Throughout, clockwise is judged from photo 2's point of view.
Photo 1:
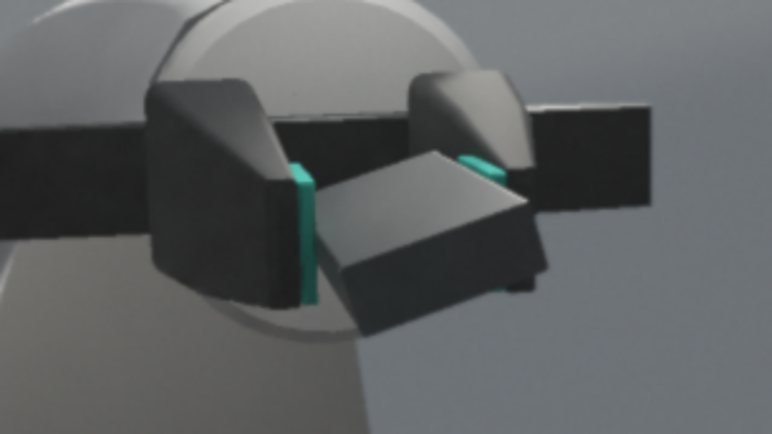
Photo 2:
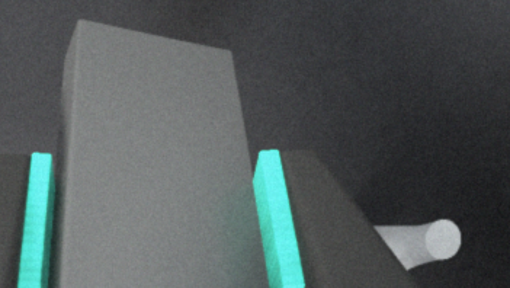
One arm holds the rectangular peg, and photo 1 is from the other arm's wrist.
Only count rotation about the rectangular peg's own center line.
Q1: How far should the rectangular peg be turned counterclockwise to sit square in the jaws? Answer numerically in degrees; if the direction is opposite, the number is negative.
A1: 16

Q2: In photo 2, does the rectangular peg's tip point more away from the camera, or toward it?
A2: Away

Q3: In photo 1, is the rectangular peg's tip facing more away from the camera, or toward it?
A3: Toward

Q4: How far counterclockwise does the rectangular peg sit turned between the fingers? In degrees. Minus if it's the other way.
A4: -16
